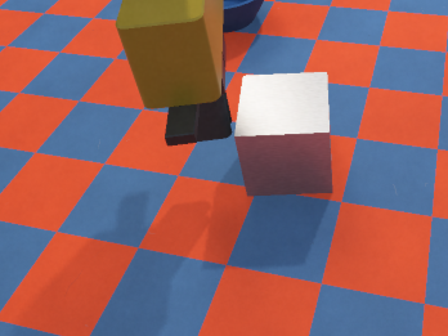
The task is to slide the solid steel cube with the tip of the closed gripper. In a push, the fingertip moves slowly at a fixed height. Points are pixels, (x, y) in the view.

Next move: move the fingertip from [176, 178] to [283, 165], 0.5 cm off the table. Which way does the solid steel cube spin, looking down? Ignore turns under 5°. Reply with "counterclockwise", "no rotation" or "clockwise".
counterclockwise
